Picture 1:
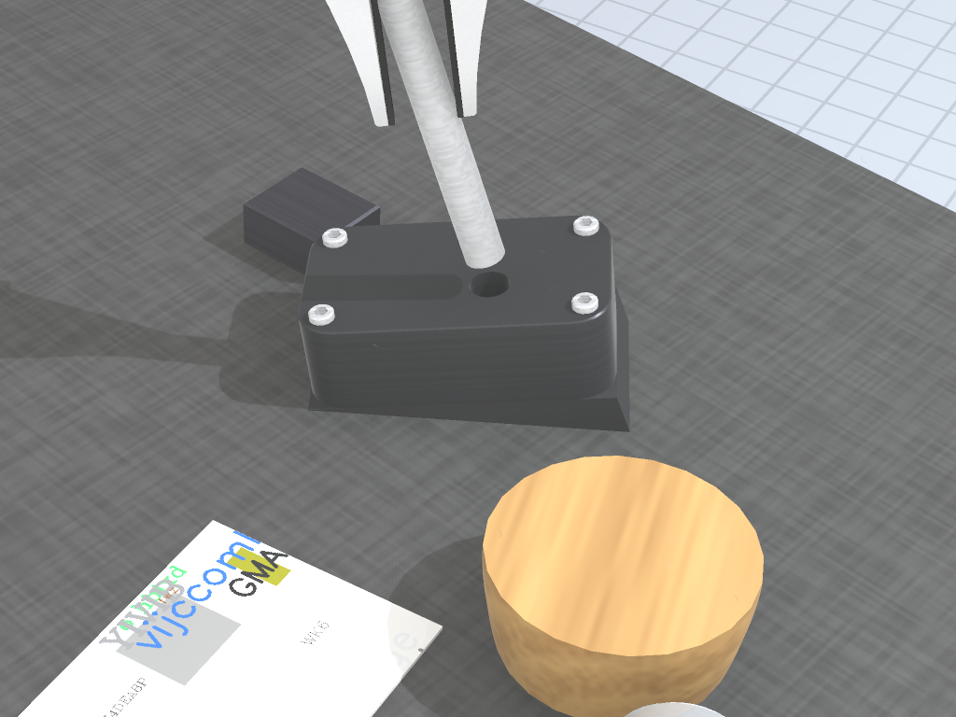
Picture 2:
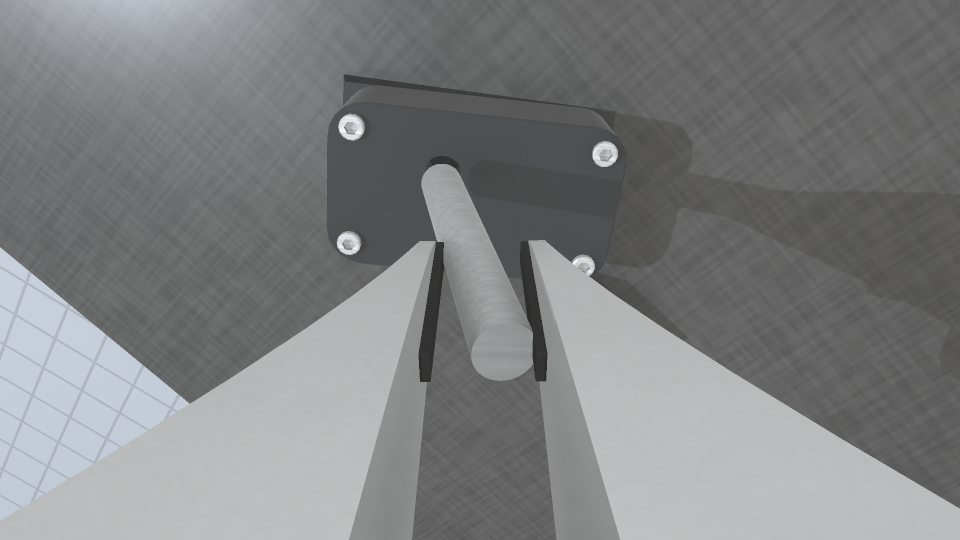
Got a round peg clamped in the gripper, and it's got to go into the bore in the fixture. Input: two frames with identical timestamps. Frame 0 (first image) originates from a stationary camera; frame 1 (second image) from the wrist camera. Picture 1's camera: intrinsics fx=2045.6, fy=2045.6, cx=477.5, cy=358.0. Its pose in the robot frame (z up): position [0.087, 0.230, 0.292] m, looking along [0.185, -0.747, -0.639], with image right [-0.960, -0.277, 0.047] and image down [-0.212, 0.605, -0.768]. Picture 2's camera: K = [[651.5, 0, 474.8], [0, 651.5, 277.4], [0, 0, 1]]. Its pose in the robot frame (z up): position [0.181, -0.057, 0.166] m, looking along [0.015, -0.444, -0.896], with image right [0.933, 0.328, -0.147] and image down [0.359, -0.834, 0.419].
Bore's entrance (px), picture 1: (489, 284)
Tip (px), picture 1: (485, 255)
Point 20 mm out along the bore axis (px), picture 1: (480, 207)
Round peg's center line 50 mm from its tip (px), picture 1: (417, 55)
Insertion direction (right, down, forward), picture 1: [0.09, 0.77, 0.63]
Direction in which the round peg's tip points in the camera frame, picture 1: [0.27, 0.75, 0.60]
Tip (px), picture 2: (441, 183)
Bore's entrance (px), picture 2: (442, 175)
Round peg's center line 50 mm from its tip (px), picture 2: (483, 294)
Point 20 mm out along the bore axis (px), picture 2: (437, 205)
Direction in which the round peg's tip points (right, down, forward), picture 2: [-0.17, -0.45, 0.88]
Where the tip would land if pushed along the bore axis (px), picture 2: (443, 172)
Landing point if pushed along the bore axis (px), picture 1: (488, 286)
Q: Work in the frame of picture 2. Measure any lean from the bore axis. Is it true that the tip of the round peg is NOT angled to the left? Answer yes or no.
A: no
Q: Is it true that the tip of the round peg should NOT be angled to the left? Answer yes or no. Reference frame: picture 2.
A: yes
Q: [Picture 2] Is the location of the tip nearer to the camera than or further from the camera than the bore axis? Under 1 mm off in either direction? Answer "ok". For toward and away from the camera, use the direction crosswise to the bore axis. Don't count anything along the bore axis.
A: ok
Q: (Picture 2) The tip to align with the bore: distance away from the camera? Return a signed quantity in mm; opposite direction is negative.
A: 0.7
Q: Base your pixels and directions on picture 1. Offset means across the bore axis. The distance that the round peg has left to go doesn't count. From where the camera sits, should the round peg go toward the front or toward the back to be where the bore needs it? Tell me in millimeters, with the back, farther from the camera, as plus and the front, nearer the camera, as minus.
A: +0.7 mm
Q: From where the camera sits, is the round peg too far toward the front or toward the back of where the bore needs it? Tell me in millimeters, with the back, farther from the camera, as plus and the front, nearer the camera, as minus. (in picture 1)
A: -0.7 mm
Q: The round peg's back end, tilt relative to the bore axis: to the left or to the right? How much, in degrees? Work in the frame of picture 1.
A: Left, 10°
